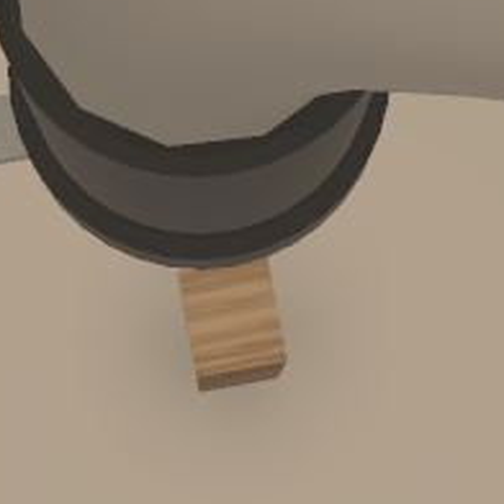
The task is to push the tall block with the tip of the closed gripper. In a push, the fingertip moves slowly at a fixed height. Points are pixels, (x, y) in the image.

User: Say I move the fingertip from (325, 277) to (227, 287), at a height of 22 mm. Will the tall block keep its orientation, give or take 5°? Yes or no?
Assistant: No
